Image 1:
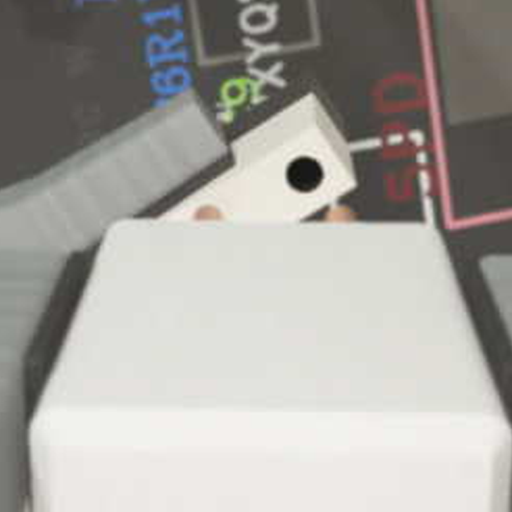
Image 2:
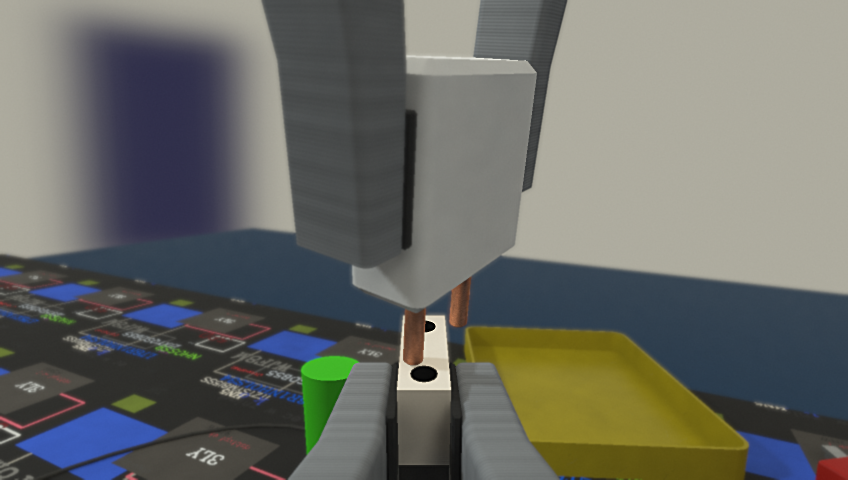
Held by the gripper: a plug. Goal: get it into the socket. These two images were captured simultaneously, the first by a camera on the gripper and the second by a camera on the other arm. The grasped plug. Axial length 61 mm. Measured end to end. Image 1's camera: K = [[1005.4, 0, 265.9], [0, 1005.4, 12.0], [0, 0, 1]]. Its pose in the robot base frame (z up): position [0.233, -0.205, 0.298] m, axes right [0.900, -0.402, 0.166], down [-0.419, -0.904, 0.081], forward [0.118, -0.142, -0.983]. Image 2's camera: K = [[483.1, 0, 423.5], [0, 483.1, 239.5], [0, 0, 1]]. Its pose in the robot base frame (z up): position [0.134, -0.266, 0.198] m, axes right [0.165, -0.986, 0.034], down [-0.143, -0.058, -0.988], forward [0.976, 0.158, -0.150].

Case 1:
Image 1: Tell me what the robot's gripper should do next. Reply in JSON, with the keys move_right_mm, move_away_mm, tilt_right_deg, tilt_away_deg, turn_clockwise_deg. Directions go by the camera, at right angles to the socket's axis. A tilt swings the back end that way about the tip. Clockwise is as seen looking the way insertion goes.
{"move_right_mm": -3.7, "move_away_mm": -0.9, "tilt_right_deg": -1, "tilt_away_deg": -3, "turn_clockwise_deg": -34}
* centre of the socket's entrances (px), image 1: (249, 209)
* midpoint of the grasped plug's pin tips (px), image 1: (274, 218)
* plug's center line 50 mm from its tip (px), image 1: (271, 436)
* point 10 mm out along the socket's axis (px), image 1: (246, 235)
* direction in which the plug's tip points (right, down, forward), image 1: [0.01, -0.22, 0.98]
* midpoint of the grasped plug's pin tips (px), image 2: (436, 341)
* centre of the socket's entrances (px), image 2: (424, 348)
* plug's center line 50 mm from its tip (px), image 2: (452, 118)
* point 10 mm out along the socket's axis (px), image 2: (424, 308)
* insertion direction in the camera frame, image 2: [0.00, 0.94, 0.35]
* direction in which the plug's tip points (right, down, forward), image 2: [-0.05, 0.93, 0.37]
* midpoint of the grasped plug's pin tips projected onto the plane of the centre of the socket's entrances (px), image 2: (436, 342)
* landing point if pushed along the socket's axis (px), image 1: (274, 217)
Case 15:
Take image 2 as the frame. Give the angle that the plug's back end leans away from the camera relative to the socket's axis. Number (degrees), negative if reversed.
-1
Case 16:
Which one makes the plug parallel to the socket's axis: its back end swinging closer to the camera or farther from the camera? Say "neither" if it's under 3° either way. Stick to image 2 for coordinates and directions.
neither
